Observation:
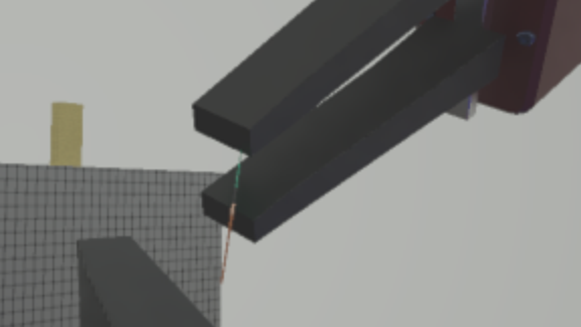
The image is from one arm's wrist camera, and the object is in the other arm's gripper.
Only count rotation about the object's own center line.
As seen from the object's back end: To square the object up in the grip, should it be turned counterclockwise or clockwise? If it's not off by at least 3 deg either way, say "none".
clockwise
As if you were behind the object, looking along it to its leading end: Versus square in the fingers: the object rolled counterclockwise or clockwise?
counterclockwise
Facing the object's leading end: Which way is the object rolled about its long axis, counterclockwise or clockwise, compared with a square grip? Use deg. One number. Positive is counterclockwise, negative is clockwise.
-9
